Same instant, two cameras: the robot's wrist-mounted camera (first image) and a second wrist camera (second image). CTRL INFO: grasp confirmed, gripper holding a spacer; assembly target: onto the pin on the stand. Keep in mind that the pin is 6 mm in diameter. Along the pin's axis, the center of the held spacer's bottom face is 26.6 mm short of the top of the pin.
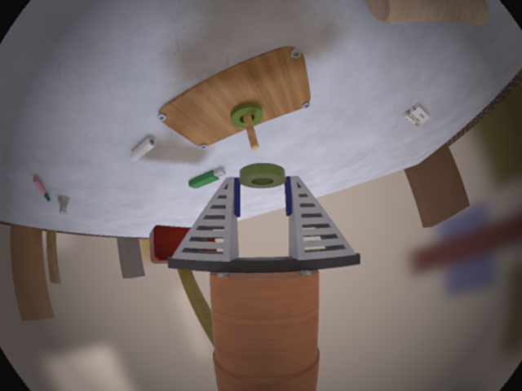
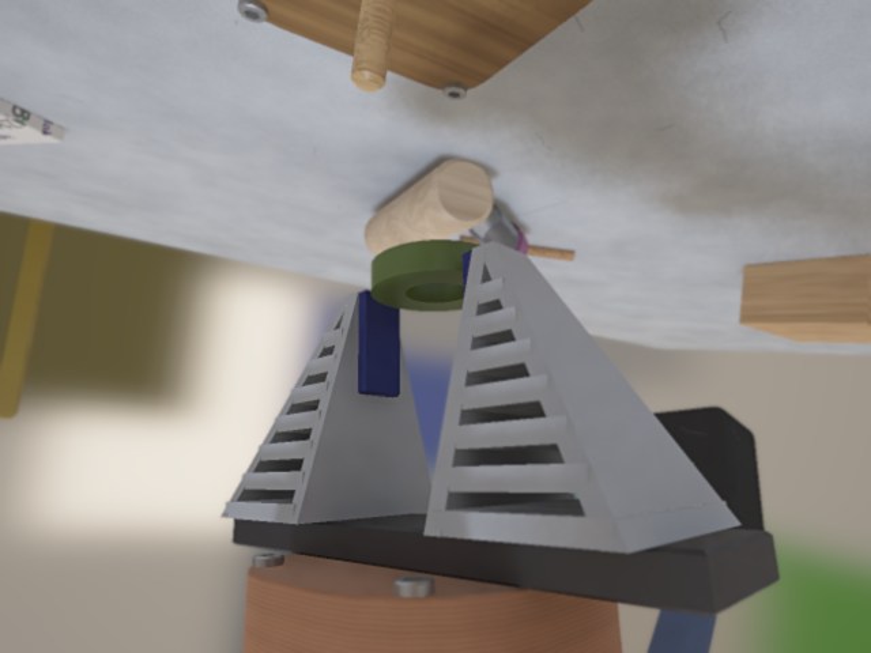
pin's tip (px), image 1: (255, 148)
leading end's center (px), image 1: (262, 171)
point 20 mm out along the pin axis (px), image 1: (262, 174)
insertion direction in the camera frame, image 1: [-0.24, -0.94, 0.25]
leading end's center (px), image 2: (436, 265)
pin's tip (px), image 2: (367, 85)
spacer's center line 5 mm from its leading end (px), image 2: (437, 290)
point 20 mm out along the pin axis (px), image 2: (350, 198)
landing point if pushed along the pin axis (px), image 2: (454, 131)
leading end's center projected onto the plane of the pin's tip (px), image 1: (251, 132)
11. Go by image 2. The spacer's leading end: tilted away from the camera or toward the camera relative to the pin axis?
away
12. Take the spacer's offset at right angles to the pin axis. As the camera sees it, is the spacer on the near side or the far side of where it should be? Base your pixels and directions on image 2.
the far side
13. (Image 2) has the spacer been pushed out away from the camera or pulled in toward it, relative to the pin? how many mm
pushed out away from the camera, 12 mm
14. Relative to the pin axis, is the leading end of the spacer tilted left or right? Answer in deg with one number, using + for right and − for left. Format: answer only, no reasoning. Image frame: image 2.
-8
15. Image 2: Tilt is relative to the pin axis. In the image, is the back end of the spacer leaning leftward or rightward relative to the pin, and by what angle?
Rightward, 8°
